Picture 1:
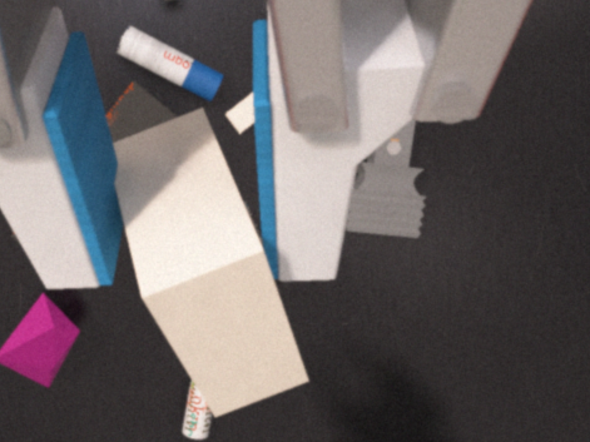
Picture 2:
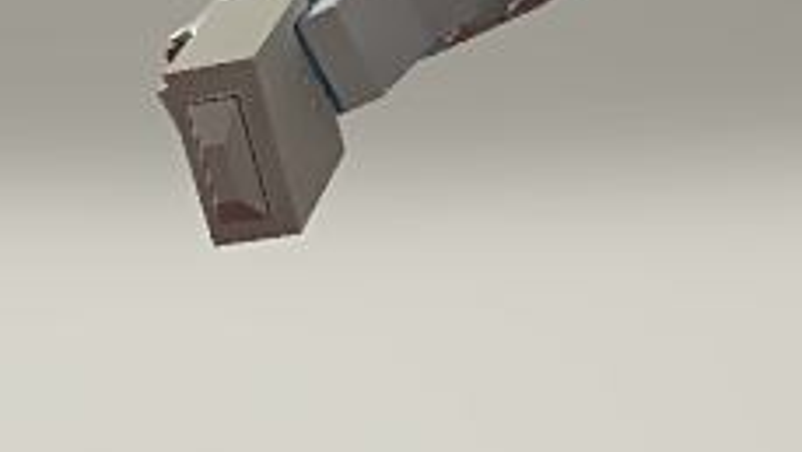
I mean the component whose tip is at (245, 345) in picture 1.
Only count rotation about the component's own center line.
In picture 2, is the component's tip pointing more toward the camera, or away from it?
toward
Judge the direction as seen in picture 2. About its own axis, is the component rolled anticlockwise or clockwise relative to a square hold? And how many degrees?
17° clockwise
